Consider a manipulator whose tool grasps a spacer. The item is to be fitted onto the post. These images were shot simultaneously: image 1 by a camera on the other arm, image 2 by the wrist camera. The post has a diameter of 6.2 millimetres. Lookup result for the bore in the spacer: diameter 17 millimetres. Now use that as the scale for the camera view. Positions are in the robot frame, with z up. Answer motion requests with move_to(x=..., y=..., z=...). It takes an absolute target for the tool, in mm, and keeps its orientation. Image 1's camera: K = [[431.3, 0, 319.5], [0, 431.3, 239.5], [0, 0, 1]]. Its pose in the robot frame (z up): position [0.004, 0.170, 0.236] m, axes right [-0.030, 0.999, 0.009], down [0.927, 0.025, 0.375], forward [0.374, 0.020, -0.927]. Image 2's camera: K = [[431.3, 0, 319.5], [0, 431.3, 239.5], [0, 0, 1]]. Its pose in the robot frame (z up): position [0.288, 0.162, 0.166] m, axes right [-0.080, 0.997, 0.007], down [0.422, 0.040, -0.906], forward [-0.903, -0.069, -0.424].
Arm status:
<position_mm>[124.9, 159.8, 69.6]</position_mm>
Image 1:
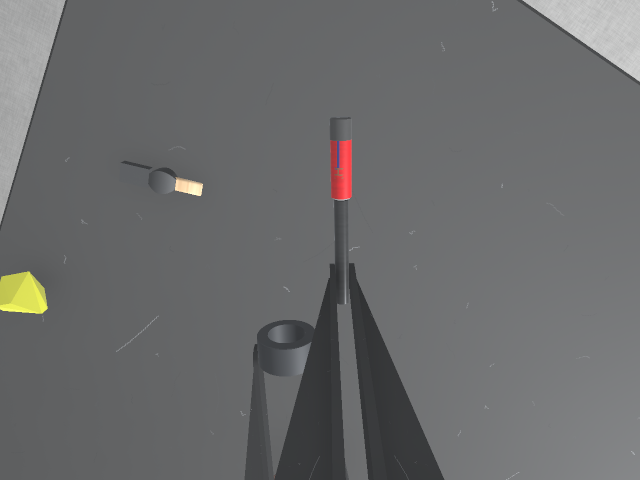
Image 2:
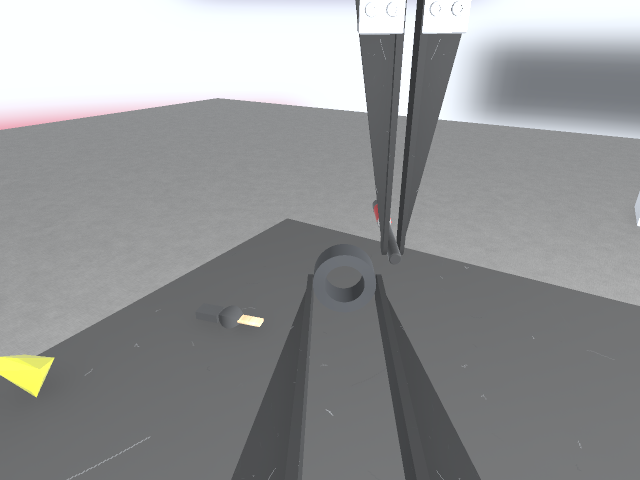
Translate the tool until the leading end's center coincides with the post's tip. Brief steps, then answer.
Now at [124.9, 159.8, 69.6]
Move by [-16.2, 24.5, -1.2]
x: 124.9 - 16.2 = 108.7
y: 159.8 + 24.5 = 184.3
z: 69.6 - 1.2 = 68.4
Answer: move_to(x=108.7, y=184.3, z=68.4)
